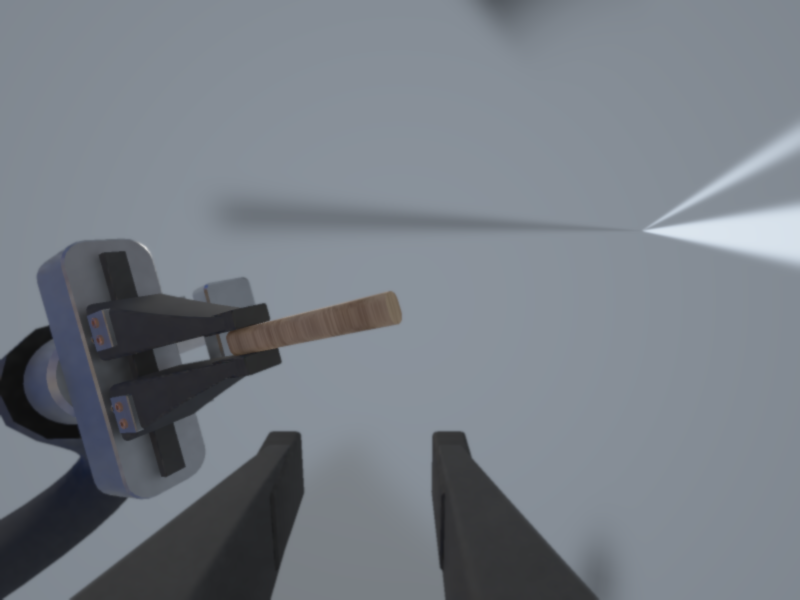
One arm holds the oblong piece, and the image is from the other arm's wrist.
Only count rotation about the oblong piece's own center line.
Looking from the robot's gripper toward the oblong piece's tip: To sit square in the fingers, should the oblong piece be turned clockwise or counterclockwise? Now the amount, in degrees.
4 degrees counterclockwise
